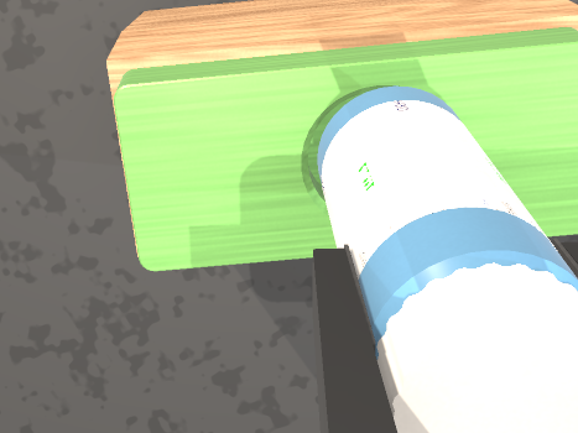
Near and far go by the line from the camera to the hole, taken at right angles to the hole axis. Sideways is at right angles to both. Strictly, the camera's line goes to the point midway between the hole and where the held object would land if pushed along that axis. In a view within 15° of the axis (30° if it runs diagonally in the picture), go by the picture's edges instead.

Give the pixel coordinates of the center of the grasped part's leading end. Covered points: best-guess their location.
(390, 153)

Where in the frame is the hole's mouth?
(381, 161)

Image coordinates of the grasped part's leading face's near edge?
(365, 97)

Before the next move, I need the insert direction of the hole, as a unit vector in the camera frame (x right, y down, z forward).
[0.00, -0.33, 0.94]

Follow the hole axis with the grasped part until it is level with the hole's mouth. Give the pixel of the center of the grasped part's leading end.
(380, 132)

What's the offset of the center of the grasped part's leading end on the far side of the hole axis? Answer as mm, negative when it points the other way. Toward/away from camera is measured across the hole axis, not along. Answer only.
-7.6

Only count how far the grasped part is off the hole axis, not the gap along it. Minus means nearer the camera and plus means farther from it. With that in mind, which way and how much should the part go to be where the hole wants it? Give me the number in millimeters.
+7.6 mm

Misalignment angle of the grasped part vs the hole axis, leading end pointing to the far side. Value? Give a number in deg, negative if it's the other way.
-1

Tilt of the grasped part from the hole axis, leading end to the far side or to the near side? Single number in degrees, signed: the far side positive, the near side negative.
-1
